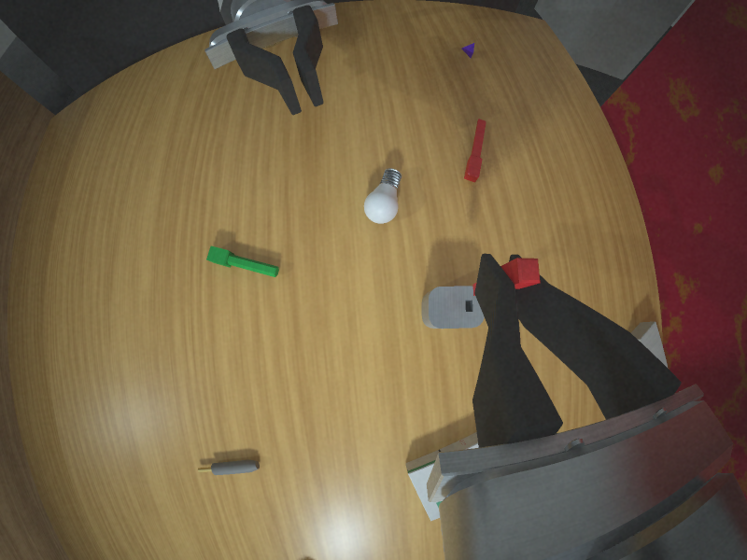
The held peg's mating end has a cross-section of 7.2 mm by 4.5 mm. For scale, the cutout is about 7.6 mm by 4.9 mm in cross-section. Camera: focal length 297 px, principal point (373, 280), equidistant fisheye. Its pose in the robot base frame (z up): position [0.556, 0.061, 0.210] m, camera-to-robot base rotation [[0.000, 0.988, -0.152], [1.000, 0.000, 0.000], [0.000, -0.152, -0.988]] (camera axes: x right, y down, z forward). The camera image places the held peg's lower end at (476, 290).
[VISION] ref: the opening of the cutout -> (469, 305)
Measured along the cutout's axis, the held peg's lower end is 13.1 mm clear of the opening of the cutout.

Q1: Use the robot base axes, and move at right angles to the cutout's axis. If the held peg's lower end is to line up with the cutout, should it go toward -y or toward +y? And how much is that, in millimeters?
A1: -y, 0.8 mm

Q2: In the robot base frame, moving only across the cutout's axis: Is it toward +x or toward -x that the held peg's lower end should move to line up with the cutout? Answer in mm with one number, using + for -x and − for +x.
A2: -8.6

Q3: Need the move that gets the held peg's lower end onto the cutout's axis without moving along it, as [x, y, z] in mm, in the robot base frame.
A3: [8.6, -0.8, 0.0]
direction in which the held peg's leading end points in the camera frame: [0.00, 0.15, 0.99]
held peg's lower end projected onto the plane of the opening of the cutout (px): (469, 292)

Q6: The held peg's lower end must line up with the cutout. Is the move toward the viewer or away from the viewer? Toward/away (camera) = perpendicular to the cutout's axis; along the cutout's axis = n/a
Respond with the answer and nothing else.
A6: toward
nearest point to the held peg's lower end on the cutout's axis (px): (475, 304)

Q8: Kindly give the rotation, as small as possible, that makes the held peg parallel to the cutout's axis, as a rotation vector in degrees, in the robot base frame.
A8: [0, 0, 0]
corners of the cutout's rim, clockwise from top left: (465, 300), (472, 299), (472, 311), (465, 311)

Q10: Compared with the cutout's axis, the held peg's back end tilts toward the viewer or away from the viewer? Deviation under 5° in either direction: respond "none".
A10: none
